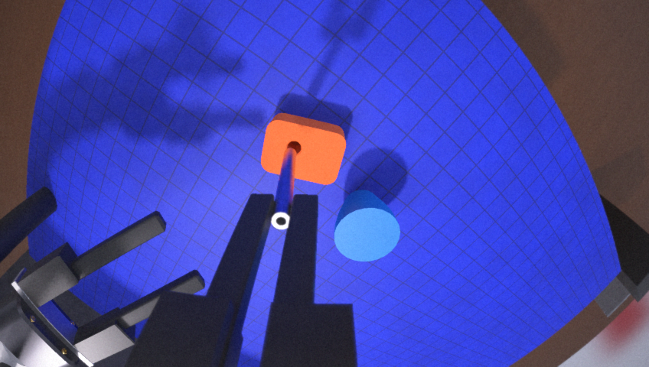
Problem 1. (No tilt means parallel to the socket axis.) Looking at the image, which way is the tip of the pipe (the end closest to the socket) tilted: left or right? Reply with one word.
left

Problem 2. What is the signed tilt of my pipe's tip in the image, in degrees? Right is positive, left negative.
-3.5°

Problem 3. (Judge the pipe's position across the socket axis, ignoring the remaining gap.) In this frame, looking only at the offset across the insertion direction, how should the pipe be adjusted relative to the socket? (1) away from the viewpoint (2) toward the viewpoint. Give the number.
1
